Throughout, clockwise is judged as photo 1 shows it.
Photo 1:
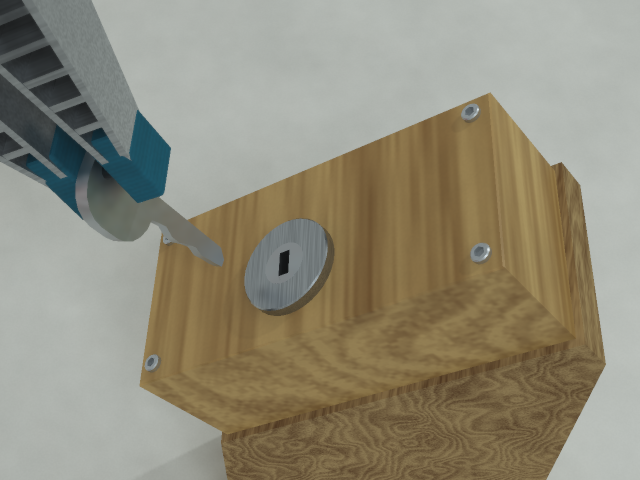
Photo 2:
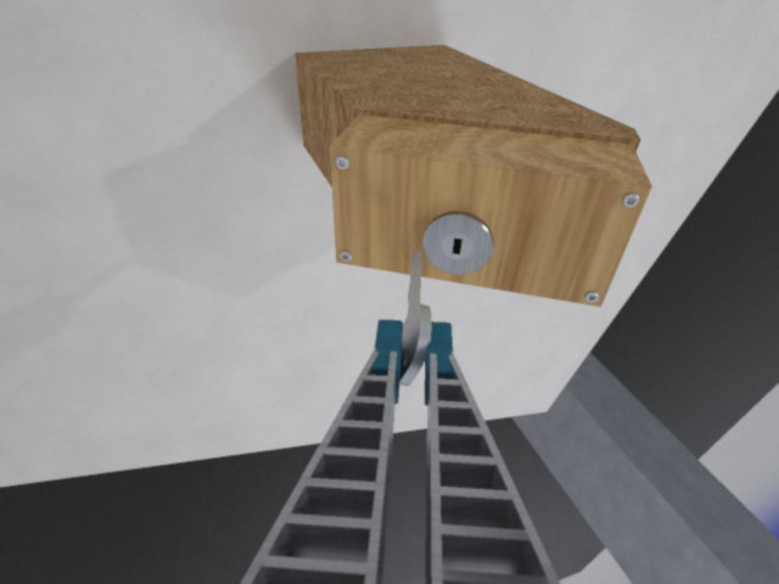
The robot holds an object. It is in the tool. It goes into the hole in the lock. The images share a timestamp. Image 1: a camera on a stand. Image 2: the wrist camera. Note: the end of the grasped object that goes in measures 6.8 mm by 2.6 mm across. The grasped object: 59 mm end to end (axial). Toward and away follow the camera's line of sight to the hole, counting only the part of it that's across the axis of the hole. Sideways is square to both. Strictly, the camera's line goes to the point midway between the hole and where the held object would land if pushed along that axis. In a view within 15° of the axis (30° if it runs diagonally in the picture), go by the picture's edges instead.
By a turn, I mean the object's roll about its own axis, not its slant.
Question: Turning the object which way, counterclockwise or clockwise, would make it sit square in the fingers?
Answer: Counterclockwise
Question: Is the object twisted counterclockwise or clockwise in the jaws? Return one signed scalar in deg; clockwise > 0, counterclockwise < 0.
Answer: +19
